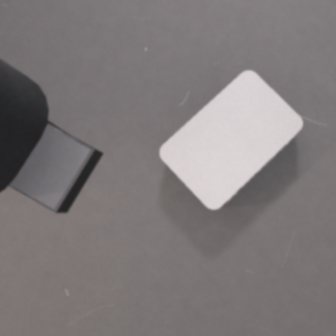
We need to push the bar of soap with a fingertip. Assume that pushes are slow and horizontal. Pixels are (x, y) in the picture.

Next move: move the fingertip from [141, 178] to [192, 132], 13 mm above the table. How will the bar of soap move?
It slides, and turns clockwise by about 15° (seen from above).
